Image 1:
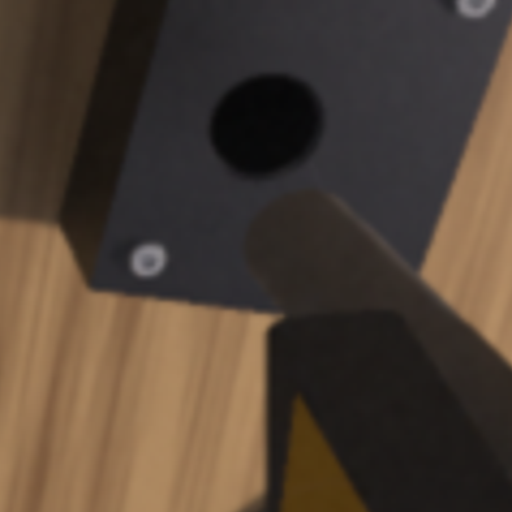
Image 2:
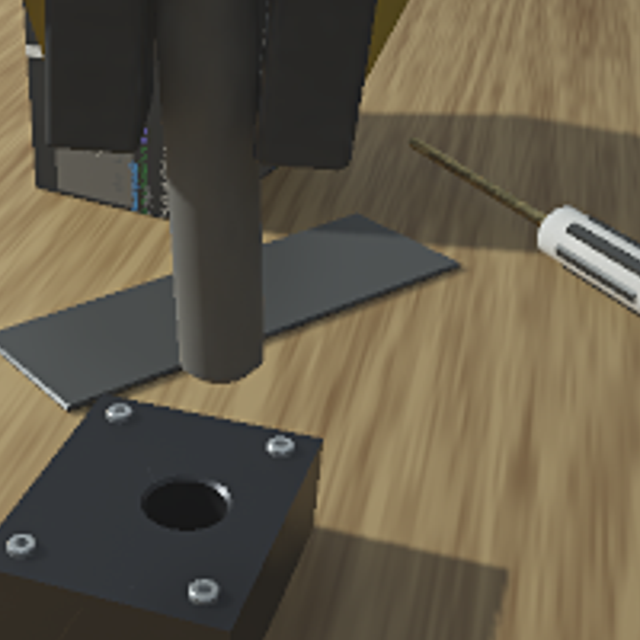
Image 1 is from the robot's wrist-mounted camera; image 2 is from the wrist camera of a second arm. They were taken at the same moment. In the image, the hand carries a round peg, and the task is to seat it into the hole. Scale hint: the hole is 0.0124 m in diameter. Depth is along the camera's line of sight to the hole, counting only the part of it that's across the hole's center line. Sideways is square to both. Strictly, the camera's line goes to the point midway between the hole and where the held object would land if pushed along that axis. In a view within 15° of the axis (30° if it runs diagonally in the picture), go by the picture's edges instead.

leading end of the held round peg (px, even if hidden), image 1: (292,233)
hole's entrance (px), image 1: (265,127)
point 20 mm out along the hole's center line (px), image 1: (329,206)
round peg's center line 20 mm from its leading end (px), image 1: (386,335)
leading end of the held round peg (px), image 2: (222,368)
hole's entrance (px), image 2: (186,502)
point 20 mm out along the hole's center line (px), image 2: (188,387)
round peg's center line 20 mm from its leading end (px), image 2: (215,230)
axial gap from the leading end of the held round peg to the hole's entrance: 22.3 mm
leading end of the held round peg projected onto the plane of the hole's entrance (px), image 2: (217,498)
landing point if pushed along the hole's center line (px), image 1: (224,143)

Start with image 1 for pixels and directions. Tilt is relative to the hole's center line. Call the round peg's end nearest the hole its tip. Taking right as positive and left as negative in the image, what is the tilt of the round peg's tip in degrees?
-4°

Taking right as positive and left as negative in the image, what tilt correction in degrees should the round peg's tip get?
4°

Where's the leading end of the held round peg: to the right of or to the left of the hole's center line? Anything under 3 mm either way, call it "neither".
left

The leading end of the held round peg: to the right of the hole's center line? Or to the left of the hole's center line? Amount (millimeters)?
4.6 mm left
